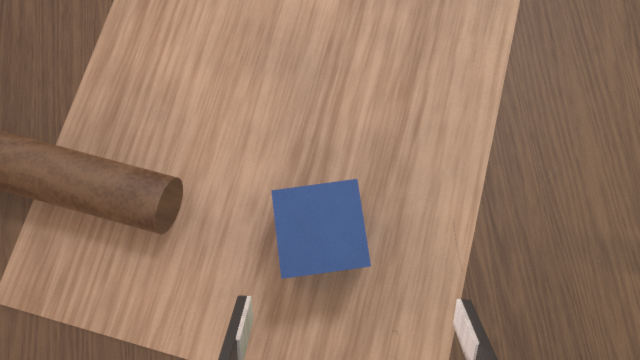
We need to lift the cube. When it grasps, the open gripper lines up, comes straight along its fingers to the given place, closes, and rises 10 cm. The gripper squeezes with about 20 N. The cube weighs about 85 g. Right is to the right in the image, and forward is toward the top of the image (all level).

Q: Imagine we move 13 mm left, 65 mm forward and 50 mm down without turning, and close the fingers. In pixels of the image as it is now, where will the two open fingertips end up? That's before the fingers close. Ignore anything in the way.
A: [247, 174] and [395, 176]

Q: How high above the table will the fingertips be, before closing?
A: 42 mm

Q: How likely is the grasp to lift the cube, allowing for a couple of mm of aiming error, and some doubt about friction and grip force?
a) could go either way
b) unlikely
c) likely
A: a

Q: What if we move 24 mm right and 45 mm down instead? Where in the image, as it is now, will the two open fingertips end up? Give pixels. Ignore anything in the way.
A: [316, 301] and [478, 303]

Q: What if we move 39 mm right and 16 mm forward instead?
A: [350, 266] and [549, 269]

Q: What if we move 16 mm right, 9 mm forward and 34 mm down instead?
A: [298, 282] and [466, 284]
